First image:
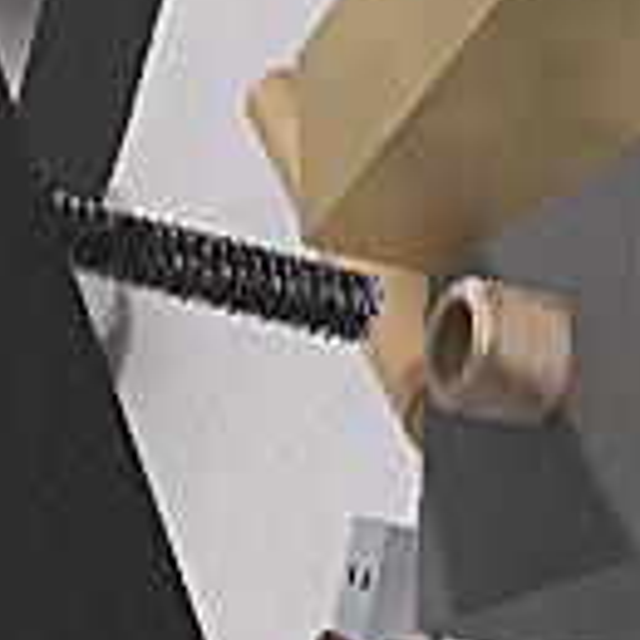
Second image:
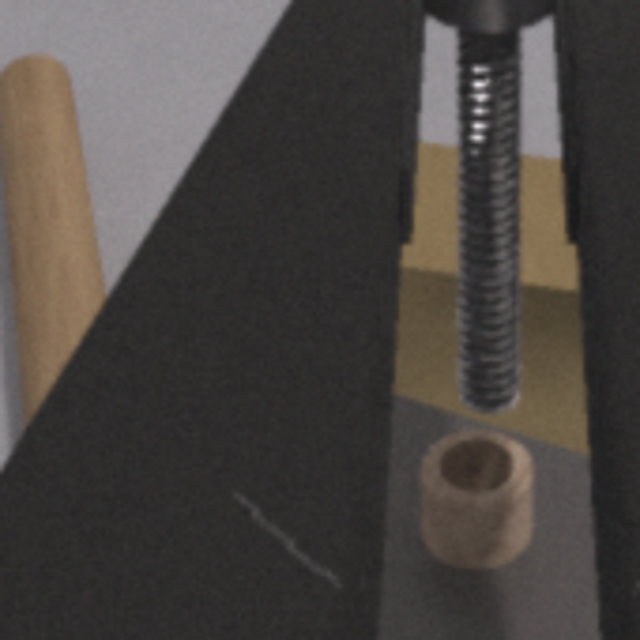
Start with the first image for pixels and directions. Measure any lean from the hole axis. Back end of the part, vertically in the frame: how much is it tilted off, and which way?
2°, up
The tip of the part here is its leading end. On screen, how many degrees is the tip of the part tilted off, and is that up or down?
2°, down
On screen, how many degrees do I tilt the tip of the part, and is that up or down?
2°, up
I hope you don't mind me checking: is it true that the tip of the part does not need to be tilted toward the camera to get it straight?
Yes
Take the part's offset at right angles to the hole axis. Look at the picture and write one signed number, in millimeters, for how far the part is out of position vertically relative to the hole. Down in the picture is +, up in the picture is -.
-0.8 mm
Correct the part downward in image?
Yes
